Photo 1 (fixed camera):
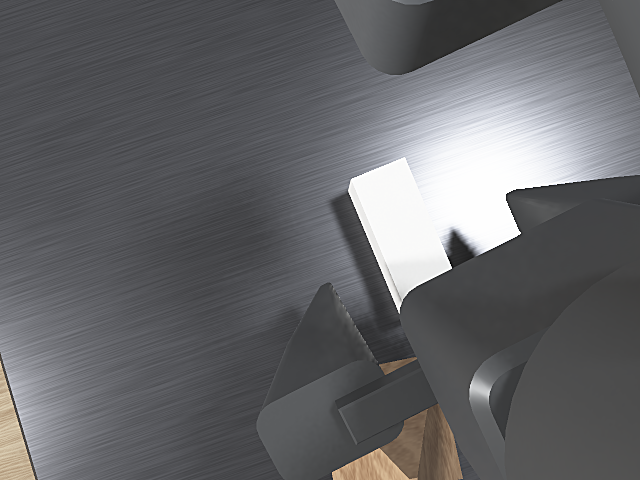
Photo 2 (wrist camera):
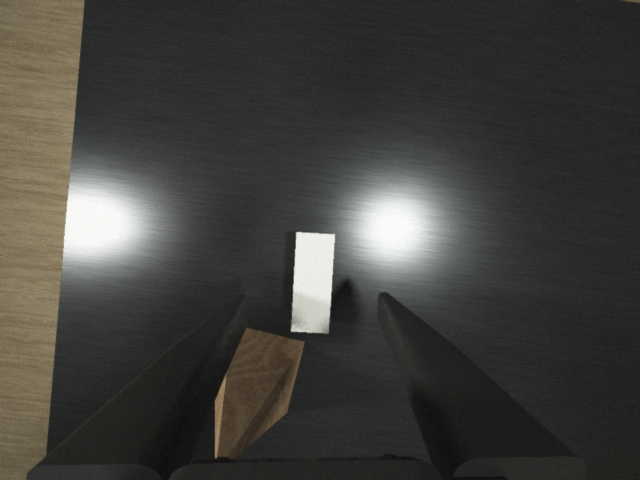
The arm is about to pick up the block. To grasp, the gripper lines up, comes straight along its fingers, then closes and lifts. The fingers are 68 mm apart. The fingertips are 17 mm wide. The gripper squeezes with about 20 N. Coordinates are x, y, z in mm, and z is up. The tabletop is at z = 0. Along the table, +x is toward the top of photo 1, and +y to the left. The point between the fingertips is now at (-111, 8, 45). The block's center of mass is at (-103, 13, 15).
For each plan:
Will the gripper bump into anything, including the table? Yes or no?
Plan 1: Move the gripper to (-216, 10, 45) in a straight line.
No
